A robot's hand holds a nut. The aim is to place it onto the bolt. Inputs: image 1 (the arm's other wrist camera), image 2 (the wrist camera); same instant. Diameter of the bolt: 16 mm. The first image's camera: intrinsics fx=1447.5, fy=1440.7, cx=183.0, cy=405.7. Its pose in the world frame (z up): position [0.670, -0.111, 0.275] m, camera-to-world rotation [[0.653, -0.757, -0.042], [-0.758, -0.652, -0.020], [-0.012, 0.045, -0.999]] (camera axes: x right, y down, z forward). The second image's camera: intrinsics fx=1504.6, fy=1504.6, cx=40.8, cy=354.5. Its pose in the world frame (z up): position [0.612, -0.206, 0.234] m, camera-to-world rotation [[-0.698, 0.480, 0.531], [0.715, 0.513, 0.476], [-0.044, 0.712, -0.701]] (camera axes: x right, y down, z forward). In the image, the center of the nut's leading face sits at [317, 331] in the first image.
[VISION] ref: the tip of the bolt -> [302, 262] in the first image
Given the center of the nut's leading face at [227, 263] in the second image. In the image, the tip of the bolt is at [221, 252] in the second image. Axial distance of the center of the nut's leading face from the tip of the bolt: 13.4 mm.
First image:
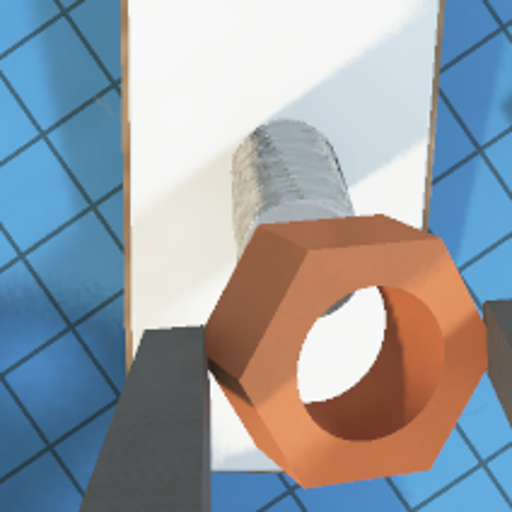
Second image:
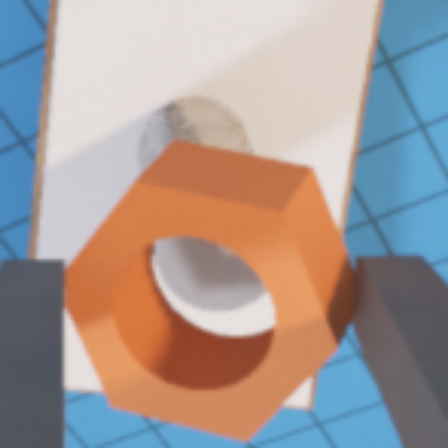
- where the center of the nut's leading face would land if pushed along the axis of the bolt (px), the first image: [309, 291]
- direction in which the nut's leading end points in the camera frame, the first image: [-0.33, -0.31, 0.89]
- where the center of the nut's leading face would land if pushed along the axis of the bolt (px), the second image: [216, 222]
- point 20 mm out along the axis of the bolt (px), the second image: [239, 318]
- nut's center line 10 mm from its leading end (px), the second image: [202, 300]
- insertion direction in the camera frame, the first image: [0.01, -0.41, 0.91]
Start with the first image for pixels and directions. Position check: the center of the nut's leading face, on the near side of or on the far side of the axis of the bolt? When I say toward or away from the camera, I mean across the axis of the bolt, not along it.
far side
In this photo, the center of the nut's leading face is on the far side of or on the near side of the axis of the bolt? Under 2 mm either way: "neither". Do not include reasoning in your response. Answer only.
far side
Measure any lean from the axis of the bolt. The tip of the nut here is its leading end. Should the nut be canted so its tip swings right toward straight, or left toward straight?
Right
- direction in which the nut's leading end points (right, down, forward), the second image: [0.37, -0.43, 0.83]
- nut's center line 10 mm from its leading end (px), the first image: [356, 355]
